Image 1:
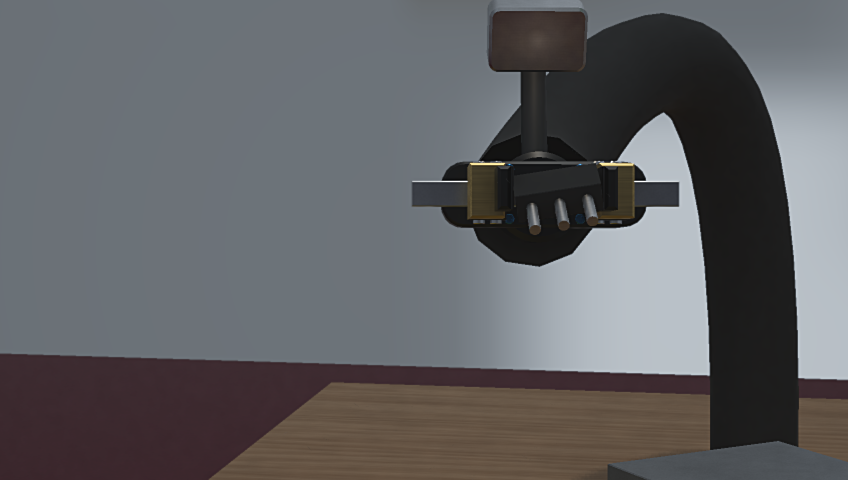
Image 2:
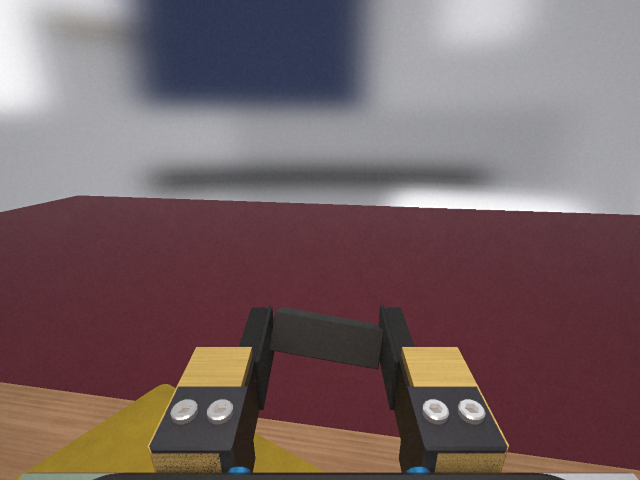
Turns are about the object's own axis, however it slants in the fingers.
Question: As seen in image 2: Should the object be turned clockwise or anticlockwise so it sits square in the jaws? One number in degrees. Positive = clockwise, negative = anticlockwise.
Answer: -10

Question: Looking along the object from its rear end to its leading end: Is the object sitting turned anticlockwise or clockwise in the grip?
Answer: clockwise

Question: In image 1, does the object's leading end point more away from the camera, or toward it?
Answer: toward

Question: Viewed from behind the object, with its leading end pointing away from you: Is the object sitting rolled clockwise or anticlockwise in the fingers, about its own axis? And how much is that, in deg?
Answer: 10° clockwise

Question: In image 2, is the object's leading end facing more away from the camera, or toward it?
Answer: away
